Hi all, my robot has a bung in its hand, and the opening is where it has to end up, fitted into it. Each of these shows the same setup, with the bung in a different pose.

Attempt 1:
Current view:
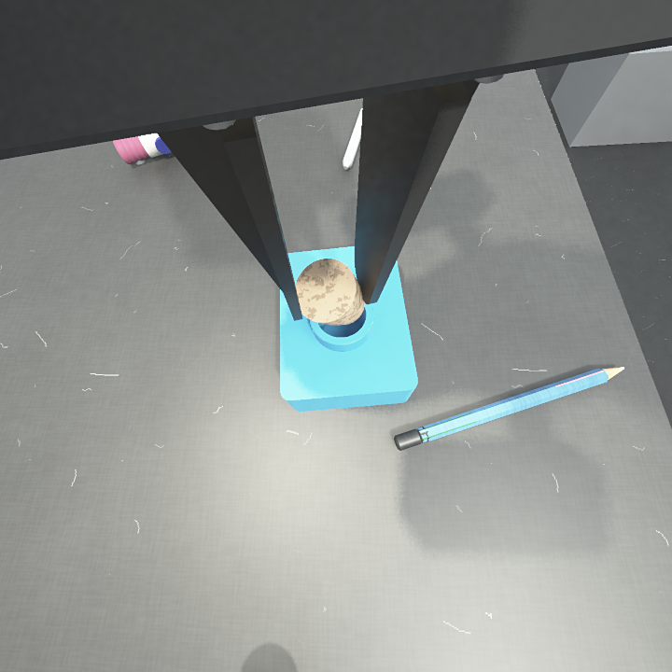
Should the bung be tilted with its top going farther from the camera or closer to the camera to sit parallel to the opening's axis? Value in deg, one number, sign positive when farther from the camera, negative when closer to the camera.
15
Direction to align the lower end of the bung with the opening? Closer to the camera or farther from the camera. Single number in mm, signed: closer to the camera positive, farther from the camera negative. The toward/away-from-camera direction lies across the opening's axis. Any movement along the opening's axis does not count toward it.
0
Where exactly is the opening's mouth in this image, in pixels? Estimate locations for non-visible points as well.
(341, 314)
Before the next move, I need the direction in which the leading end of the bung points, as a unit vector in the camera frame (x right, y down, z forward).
[0.31, 0.10, 0.95]

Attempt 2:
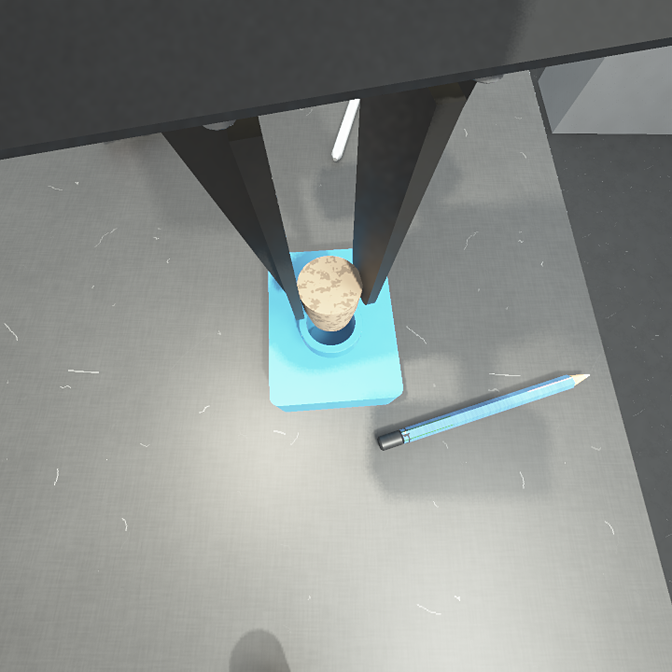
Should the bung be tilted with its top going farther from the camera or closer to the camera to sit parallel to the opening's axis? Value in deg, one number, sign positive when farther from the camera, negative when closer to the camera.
0
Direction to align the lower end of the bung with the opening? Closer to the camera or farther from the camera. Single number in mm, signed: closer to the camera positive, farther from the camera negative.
0
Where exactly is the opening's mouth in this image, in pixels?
(330, 322)
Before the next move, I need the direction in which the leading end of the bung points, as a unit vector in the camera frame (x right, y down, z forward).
[0.00, 0.32, 0.95]

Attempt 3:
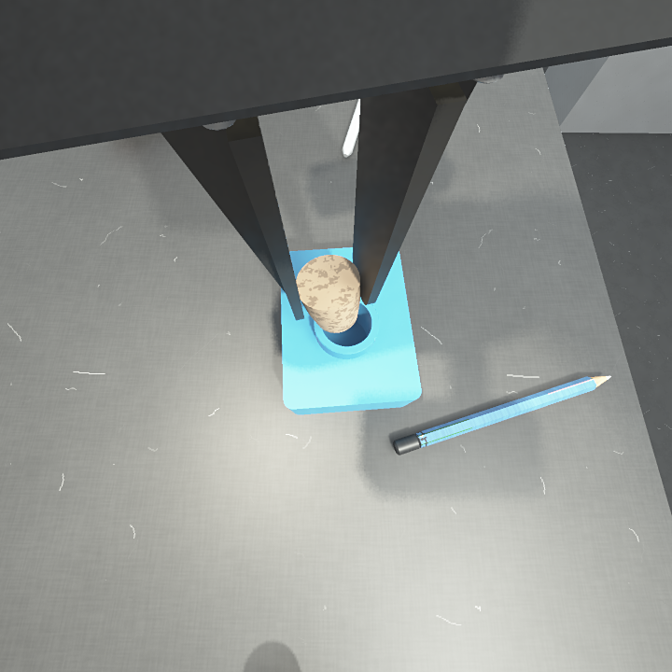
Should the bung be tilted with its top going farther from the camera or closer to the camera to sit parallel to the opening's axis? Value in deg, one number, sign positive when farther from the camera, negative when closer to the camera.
-5
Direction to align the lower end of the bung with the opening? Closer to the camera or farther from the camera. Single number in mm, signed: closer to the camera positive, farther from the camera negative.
1
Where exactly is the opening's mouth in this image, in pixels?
(346, 322)
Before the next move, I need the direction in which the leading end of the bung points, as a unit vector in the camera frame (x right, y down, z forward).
[0.13, 0.40, 0.91]

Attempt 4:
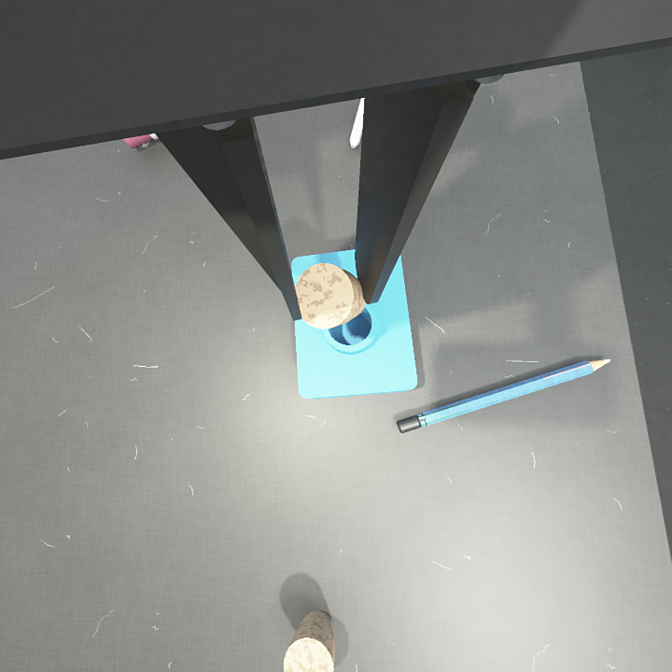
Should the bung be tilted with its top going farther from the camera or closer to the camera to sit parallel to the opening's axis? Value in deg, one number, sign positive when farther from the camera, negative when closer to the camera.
12
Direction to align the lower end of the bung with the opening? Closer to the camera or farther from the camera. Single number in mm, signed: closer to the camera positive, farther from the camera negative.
5
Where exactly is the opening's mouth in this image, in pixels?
(349, 323)
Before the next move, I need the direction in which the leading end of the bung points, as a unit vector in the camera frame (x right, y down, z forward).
[0.37, -0.10, 0.92]

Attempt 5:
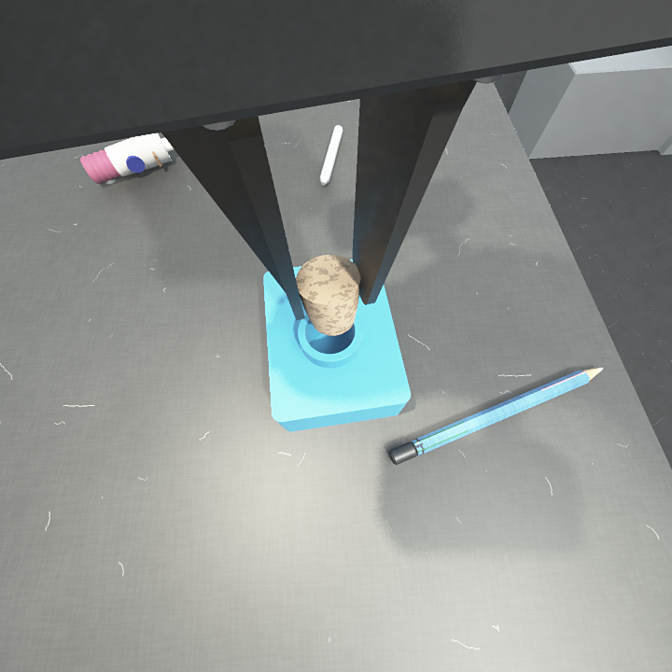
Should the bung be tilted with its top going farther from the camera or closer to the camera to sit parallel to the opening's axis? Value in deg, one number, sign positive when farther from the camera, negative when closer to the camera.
-7
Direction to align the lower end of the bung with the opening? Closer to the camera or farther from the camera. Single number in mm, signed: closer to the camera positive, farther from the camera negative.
1
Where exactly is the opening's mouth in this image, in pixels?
(330, 330)
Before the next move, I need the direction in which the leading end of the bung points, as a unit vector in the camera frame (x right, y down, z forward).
[0.07, 0.52, 0.85]
